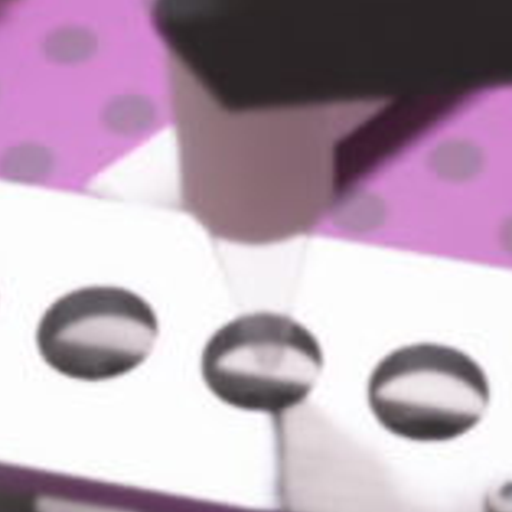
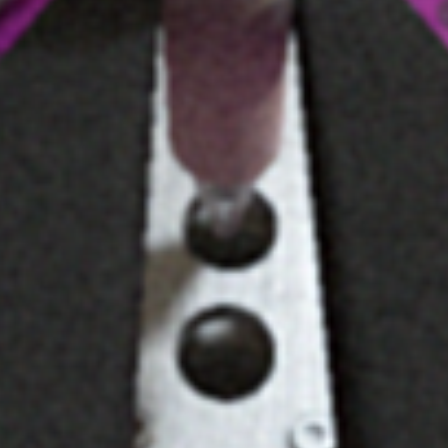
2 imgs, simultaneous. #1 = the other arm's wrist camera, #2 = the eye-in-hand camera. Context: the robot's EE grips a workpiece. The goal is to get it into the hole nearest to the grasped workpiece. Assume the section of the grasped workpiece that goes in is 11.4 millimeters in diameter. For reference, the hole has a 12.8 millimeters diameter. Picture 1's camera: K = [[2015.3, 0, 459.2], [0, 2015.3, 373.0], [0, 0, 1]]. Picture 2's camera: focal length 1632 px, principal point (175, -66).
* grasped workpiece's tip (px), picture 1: (269, 361)
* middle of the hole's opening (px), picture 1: (261, 361)
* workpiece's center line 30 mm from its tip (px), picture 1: (254, 157)
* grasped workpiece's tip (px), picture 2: (224, 229)
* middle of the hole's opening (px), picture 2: (230, 226)
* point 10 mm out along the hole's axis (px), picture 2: (230, 192)
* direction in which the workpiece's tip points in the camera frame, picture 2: [0.02, 0.57, 0.82]
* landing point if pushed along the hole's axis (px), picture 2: (224, 233)
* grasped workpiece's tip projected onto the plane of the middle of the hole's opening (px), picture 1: (269, 368)
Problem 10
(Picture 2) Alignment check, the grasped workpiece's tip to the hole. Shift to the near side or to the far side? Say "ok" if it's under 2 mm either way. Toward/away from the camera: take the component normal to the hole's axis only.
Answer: ok
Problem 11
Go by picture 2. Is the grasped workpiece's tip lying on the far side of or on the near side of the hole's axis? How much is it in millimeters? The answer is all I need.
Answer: near side, 1 mm
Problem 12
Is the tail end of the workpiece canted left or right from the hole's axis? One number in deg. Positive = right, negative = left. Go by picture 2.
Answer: 0
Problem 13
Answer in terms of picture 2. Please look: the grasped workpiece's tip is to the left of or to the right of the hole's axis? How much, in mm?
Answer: left, 1 mm
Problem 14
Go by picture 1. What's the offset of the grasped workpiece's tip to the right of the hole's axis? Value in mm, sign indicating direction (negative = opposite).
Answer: +1
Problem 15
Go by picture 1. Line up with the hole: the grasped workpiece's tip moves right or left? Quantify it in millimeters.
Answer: left, 1 mm
